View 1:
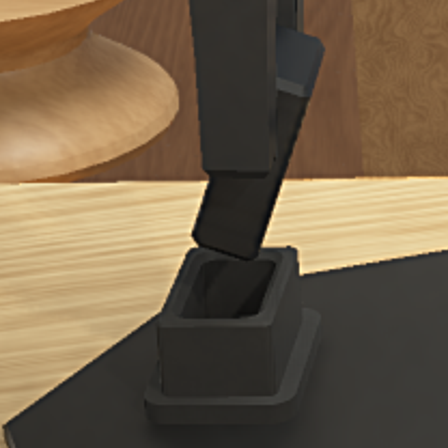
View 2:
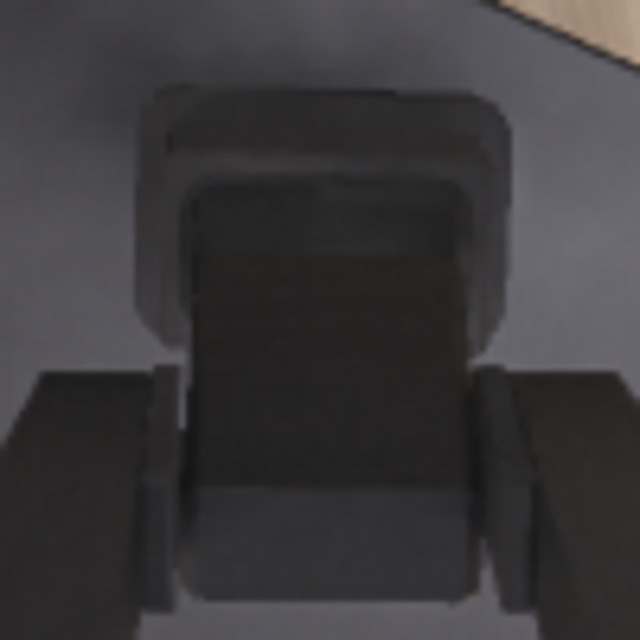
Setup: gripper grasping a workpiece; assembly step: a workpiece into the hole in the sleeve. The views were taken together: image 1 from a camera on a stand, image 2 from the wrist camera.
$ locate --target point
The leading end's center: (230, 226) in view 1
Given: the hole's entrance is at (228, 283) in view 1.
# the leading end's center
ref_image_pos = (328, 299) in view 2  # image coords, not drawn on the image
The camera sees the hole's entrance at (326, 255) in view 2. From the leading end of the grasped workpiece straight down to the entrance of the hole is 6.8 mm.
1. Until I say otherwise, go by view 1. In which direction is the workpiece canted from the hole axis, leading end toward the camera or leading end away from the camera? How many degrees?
Away, 5°
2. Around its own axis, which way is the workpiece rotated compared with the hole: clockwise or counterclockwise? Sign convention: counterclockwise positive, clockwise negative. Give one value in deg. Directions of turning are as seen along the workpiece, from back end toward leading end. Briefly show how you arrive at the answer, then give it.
Across its leading end, its midline runs from (205, 218) to (256, 234)
Matched to the hole, that would run from (205, 218) to (256, 235)
So it's rolled about 2° counterclockwise
=> +2
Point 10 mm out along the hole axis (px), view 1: (220, 200)
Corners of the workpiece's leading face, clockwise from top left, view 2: (211, 257), (447, 259), (443, 339), (212, 337)
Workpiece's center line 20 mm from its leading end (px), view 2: (330, 534)
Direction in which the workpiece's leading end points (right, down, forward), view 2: [0.02, -0.47, 0.88]
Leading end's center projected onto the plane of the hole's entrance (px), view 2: (325, 268)
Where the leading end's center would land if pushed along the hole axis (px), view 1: (235, 283)
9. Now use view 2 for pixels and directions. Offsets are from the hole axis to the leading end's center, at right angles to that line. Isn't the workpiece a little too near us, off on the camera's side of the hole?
No
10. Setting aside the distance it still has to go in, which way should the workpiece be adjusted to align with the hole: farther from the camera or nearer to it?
Nearer
